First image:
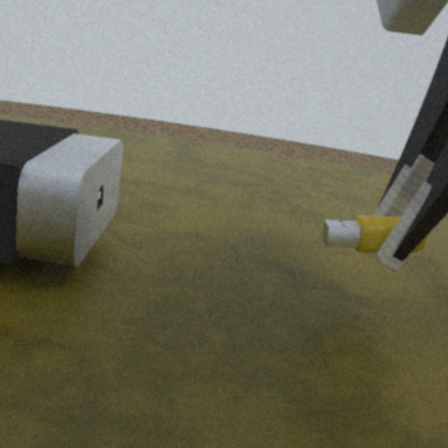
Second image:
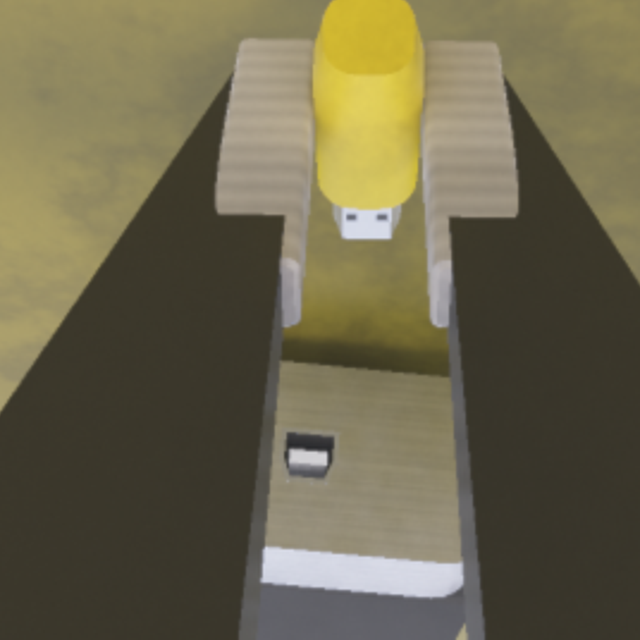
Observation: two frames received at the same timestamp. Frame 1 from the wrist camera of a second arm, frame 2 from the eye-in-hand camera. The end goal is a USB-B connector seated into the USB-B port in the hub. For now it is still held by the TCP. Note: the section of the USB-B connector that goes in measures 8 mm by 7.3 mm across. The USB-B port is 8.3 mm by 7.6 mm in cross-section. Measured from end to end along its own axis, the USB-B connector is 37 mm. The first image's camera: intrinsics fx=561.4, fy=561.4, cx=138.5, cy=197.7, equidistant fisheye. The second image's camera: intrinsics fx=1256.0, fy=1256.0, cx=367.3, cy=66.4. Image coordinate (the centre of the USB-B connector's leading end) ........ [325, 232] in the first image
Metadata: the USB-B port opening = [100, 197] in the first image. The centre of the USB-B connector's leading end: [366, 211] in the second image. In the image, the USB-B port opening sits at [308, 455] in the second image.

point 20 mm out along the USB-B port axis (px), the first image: [155, 205]
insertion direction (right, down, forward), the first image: [-0.98, -0.15, 0.14]
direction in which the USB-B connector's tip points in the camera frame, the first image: [-1.00, -0.05, 0.08]
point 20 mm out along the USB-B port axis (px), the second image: [315, 408]
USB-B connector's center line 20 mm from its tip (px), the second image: [367, 126]
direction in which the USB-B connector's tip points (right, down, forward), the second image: [-0.01, 0.55, 0.83]
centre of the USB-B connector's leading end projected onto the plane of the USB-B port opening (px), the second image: [323, 459]
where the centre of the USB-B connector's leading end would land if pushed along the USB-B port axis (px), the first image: [98, 197]
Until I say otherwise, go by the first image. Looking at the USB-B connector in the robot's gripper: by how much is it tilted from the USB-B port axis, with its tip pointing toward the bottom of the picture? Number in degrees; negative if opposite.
+5.9
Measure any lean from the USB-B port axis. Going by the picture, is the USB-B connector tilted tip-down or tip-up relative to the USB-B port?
tip-down
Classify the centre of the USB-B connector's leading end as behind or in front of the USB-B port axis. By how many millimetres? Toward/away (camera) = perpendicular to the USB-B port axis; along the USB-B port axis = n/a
3 mm in front
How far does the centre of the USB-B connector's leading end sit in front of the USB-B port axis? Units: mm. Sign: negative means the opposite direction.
+3
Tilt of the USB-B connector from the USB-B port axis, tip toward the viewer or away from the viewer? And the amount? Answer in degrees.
3.0° toward
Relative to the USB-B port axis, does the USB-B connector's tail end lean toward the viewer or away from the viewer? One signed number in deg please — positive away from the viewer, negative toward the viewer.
+3.0
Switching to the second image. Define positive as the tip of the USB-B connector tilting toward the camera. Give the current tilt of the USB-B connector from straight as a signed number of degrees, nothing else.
-5.0
